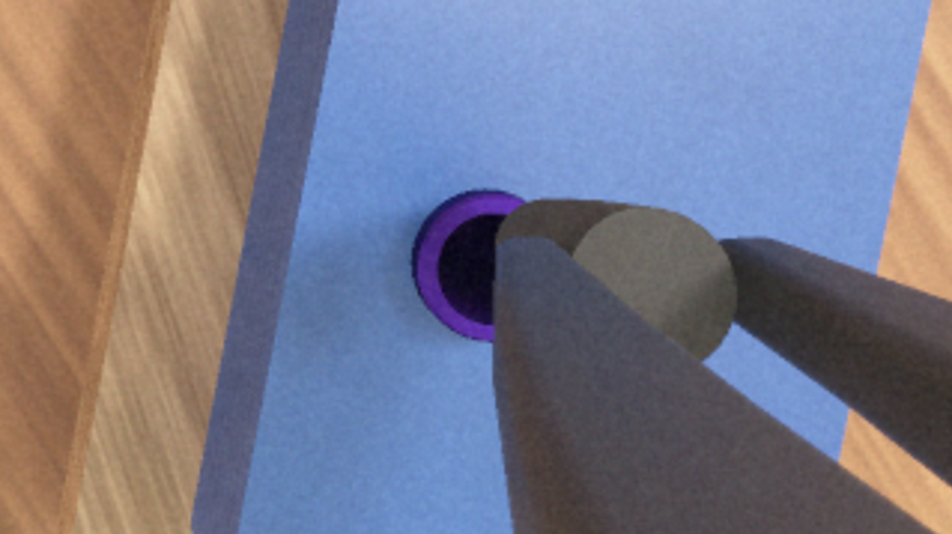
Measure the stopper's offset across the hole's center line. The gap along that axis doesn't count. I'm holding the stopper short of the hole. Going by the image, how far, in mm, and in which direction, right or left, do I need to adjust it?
1.0 mm, left
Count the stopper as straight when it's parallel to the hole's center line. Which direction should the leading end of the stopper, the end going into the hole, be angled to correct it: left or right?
left
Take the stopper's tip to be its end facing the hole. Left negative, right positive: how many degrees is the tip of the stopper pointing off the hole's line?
4.3°
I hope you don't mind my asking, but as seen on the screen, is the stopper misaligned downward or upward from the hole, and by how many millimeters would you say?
Upward, 5.1 mm
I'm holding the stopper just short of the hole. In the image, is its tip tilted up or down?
Down
